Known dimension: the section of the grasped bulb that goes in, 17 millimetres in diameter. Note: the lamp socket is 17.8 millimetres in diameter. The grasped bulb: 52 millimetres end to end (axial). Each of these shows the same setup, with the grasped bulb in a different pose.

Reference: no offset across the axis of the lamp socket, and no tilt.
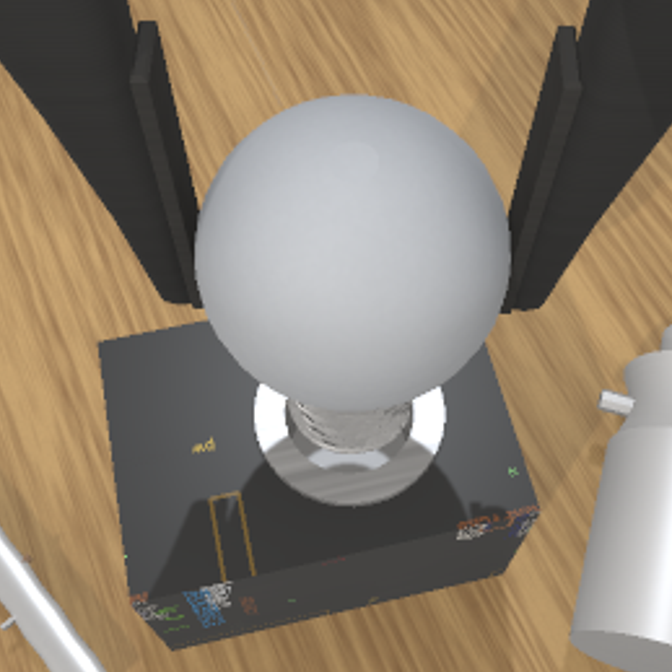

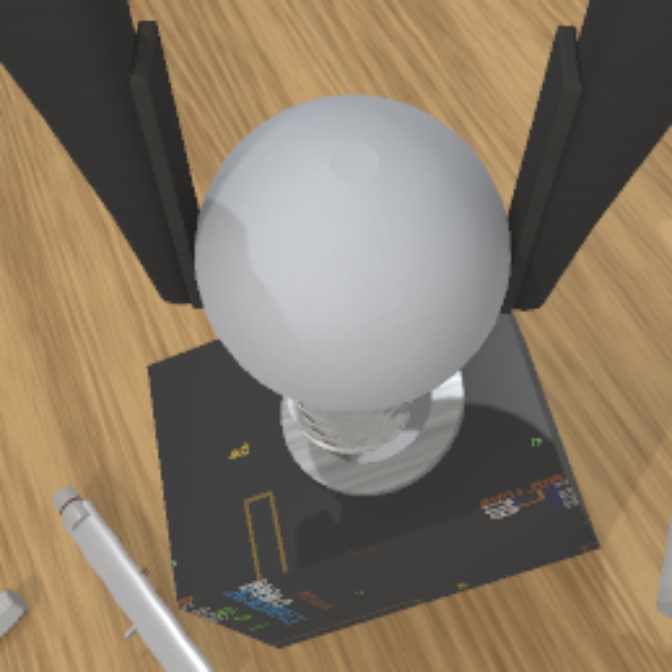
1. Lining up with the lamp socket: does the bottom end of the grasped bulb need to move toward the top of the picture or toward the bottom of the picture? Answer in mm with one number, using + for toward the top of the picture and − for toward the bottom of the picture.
1
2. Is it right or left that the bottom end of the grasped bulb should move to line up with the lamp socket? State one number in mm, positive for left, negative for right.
-1
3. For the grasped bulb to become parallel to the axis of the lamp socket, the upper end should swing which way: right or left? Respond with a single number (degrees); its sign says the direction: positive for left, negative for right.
19.4
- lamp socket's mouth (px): [369, 399]
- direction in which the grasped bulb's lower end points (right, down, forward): [0.01, 0.47, 0.88]

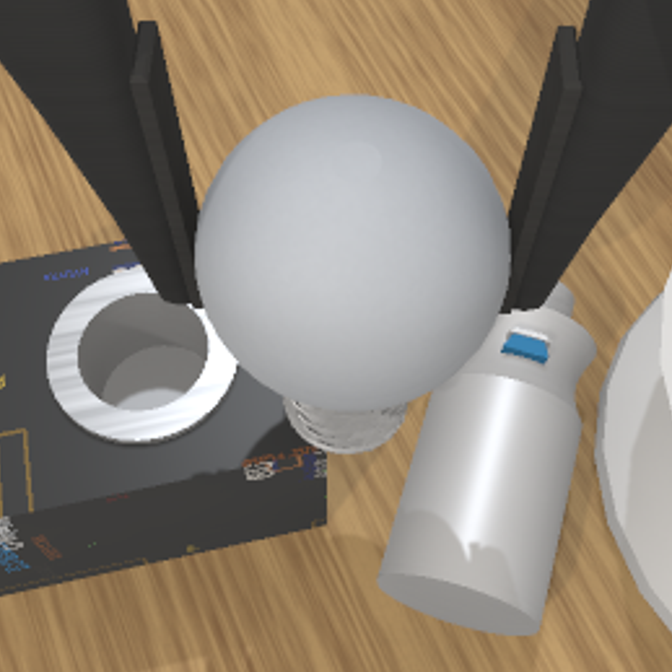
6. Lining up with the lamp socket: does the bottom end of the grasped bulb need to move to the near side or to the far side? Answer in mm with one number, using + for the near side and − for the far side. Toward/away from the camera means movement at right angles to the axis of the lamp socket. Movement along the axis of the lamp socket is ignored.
-12
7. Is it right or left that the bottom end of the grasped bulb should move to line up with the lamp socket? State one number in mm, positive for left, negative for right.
25
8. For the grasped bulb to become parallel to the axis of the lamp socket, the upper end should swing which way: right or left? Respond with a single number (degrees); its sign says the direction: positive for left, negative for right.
0.0
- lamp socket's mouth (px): [143, 349]
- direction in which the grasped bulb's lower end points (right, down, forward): [-0.01, 0.48, 0.88]

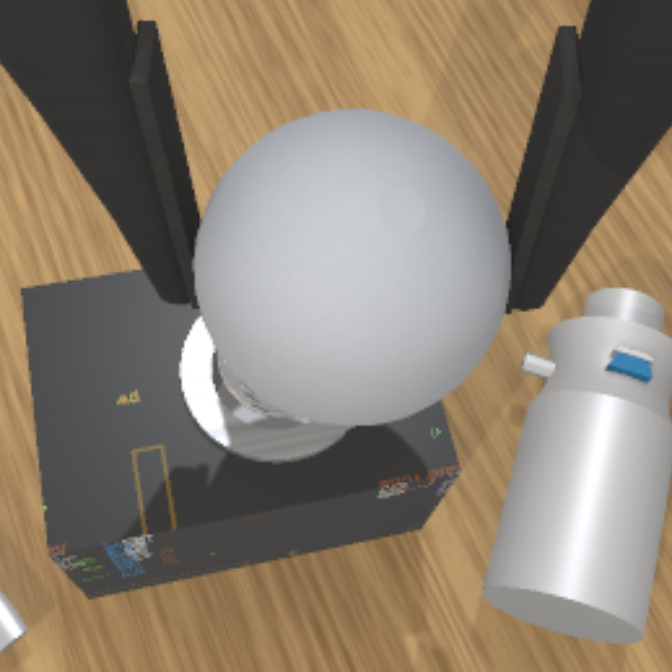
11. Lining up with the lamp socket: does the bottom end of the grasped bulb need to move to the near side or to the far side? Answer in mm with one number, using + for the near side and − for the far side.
0
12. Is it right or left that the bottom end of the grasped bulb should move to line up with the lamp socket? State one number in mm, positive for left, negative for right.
0
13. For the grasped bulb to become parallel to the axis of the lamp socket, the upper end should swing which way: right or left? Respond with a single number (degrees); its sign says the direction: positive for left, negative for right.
10.9
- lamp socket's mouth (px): [276, 367]
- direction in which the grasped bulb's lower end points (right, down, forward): [-0.26, 0.30, 0.92]

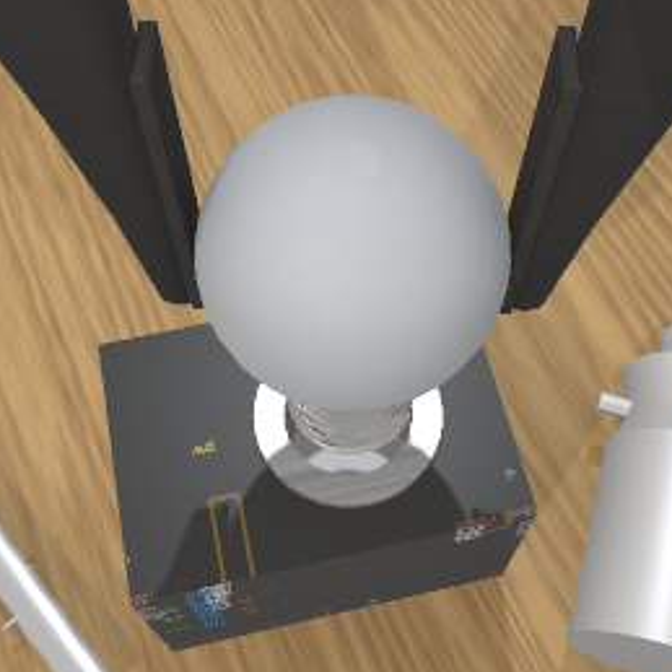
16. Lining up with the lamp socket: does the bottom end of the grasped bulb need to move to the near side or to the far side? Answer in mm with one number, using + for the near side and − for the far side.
0
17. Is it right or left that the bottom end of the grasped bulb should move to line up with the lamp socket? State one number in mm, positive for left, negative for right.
0
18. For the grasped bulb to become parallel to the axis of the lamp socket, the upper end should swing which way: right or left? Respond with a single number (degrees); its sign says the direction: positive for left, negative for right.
0.3
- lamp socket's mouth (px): [348, 412]
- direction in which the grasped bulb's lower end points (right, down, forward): [0.01, 0.47, 0.88]

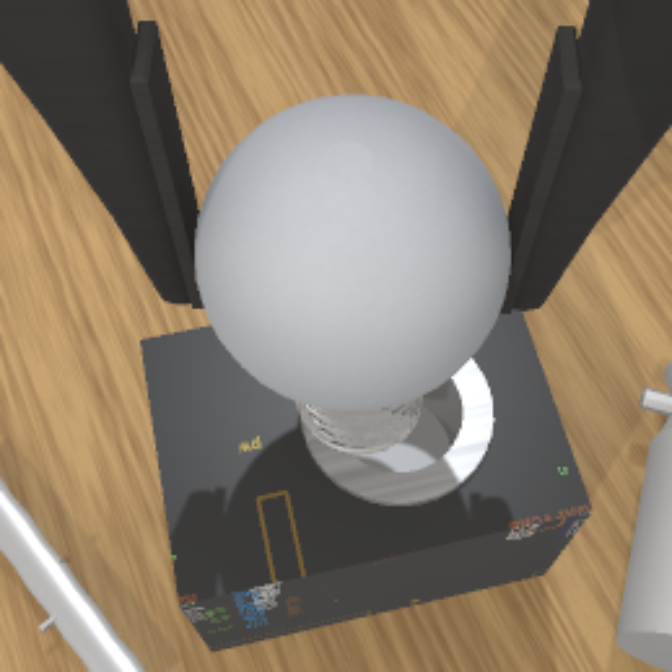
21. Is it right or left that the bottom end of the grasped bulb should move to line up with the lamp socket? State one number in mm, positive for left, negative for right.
-5
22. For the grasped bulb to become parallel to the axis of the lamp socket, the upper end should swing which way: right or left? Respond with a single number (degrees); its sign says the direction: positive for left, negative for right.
-2.1
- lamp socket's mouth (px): [397, 409]
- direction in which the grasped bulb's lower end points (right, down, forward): [0.04, 0.48, 0.88]

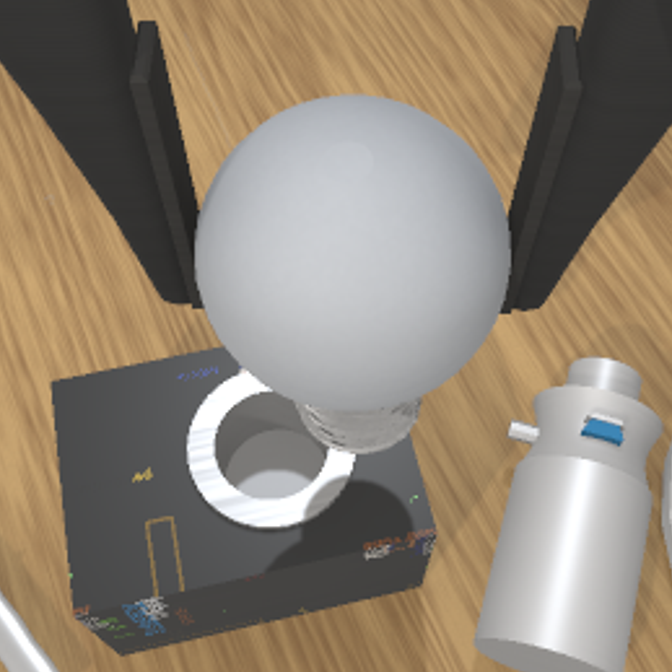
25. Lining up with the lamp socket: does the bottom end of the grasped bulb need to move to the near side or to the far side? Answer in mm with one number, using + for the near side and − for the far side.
-3
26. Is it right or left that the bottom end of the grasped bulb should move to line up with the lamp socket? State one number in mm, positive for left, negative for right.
13
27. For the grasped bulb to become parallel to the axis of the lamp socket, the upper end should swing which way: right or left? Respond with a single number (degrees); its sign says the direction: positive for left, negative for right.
-1.9
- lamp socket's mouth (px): [271, 443]
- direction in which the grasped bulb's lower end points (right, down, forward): [0.04, 0.47, 0.88]

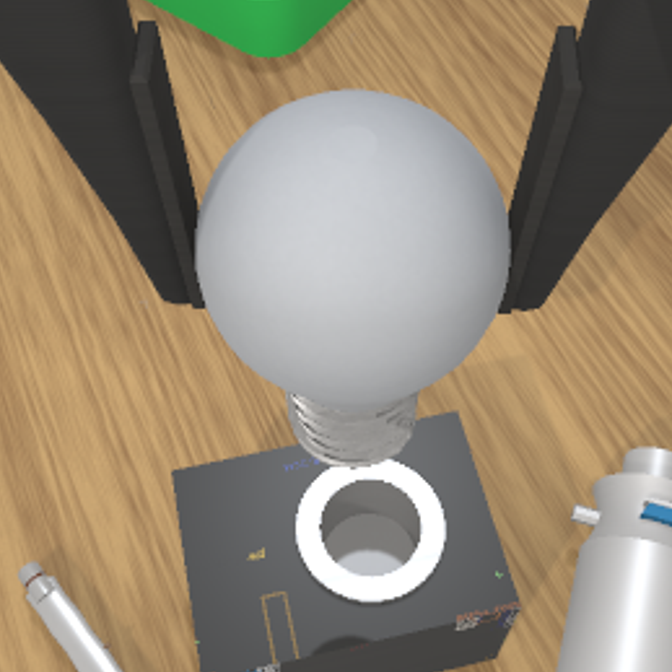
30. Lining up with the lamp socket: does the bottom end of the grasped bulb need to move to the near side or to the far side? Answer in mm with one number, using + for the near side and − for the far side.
-3
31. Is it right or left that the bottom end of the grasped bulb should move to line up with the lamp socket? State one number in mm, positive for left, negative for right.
-3
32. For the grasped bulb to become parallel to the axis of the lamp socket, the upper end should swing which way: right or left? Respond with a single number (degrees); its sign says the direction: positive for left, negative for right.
0.0
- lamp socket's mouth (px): [370, 526]
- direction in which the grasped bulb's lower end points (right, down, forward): [0.02, 0.55, 0.84]
